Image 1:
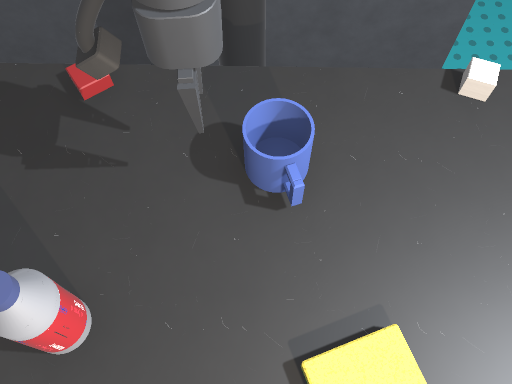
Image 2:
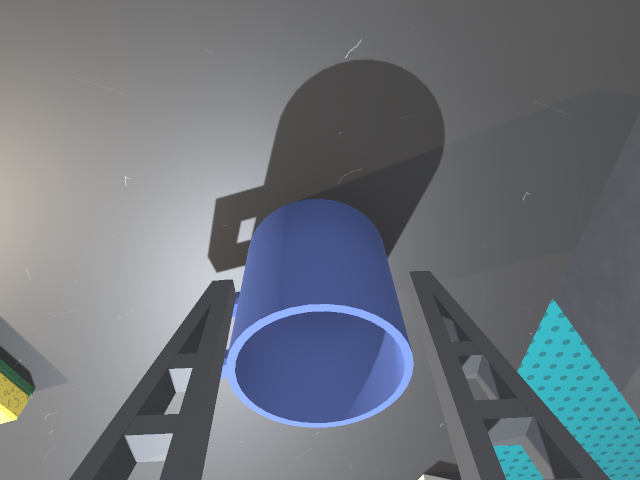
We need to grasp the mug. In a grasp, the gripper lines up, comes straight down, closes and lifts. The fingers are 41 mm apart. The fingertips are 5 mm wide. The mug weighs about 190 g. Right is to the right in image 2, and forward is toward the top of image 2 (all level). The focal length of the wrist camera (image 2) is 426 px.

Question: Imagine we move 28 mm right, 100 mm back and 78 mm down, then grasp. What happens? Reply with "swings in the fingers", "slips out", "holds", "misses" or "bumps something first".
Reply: holds

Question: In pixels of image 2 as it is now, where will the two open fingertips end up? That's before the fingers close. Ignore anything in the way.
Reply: [331, 337] and [410, 333]
